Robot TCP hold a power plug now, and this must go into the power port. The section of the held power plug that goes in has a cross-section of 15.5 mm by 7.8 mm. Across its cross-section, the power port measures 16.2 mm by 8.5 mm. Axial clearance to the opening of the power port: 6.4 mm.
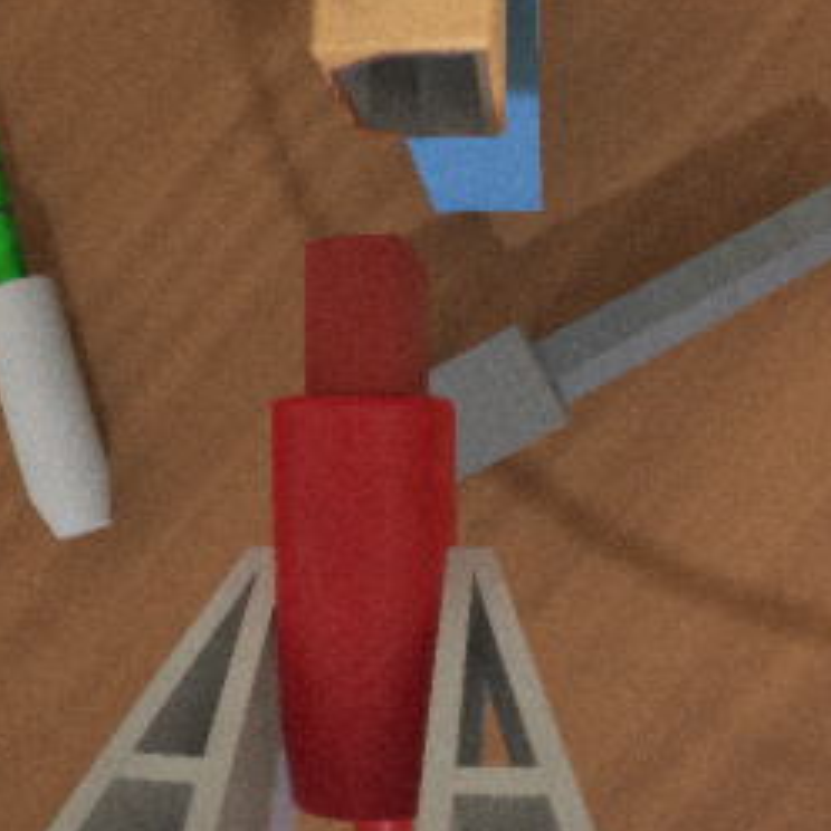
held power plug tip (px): [367, 250]
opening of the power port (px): [417, 99]
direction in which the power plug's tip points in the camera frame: [-0.02, -1.00, 0.06]
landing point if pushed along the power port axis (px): [368, 174]
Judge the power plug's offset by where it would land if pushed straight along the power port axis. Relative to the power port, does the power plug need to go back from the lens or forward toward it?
Forward toward the lens, 20 mm.
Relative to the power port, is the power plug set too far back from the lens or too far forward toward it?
Too far back from the lens, 20 mm.
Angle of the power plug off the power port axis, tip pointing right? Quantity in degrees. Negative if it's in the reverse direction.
0
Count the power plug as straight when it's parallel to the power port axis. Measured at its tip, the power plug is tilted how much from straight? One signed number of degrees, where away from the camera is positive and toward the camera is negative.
-2°
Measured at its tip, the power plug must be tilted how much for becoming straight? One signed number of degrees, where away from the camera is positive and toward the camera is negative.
+2°
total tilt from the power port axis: 2°
